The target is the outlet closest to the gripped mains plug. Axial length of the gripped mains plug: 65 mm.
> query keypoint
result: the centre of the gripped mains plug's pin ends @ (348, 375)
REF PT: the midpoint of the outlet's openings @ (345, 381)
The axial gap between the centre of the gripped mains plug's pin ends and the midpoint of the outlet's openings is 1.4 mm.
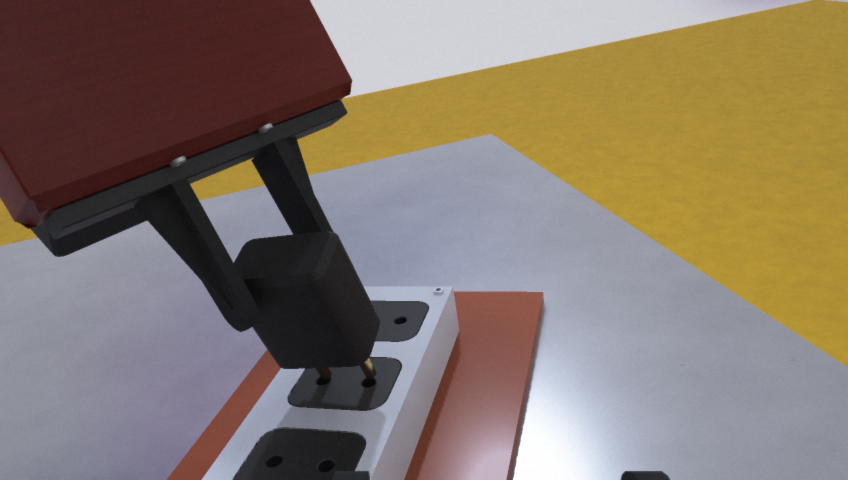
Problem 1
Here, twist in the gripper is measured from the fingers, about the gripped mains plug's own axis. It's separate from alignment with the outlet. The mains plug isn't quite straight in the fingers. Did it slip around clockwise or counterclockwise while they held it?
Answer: It slipped around counterclockwise, 26 degrees.

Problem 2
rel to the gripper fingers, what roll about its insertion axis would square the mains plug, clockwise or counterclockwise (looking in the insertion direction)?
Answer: clockwise

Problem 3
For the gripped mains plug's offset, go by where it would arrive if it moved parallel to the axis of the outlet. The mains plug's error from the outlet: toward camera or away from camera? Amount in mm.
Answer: Away from camera, 1.0 mm.

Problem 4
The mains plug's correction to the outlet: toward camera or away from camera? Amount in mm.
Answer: Toward camera, 1.0 mm.

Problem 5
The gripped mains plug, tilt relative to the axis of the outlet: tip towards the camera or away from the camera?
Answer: away

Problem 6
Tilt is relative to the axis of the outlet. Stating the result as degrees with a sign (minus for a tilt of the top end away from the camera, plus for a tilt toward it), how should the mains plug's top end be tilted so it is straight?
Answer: -12°

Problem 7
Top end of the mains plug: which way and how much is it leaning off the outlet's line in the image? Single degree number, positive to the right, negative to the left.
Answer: -12°

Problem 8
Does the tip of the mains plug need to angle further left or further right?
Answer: Further left
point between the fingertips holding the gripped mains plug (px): (294, 299)
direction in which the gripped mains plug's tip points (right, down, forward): [0.29, 0.73, 0.62]
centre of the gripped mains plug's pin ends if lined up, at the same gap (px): (344, 378)
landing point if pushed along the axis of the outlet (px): (349, 378)
